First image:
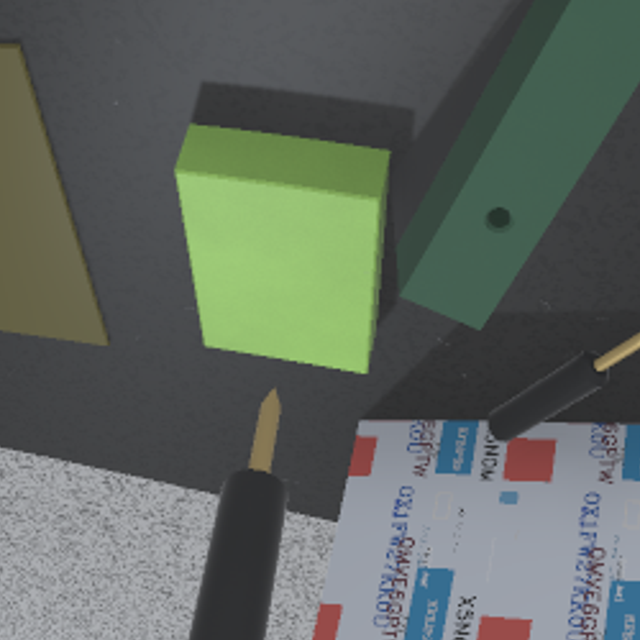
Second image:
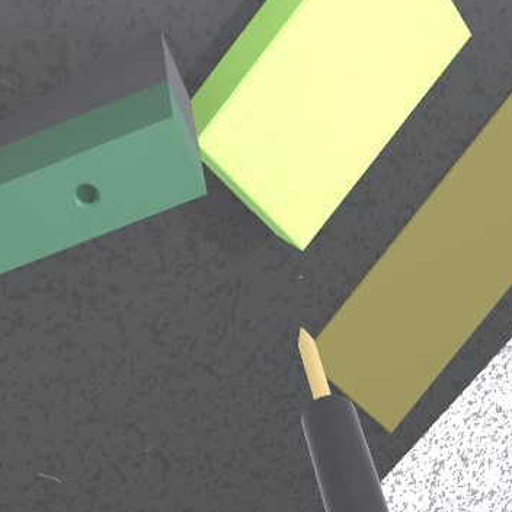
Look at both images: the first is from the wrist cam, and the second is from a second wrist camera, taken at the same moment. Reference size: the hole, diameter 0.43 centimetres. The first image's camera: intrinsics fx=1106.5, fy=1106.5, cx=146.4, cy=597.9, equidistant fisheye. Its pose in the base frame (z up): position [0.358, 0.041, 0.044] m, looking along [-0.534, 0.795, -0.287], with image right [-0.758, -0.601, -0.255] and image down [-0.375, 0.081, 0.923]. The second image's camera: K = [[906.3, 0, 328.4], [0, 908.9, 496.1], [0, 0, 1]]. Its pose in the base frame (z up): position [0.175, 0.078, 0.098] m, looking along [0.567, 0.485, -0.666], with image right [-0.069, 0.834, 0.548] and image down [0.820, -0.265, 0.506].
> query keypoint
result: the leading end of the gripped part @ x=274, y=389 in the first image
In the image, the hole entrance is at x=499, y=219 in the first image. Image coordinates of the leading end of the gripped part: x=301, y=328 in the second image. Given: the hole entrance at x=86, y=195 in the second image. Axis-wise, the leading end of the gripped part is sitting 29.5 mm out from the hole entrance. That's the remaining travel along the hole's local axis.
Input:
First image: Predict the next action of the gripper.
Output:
Tilt the gripped part's back end 3° to the right, pivoting on its tip. Shift the gripped part 42.2 mm to the right and 15.5 mm nearer to the camera. Then guide it straight in.
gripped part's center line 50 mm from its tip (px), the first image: x=233, y=603
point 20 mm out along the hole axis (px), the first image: x=513, y=276
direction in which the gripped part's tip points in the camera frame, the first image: [0.19, -0.74, 0.65]
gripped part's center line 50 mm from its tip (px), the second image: x=355, y=504
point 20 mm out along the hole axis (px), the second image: x=85, y=244
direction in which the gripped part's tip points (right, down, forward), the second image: [-0.21, -0.73, 0.65]
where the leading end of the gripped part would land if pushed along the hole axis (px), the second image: x=281, y=254
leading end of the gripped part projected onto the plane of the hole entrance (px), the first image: x=282, y=297
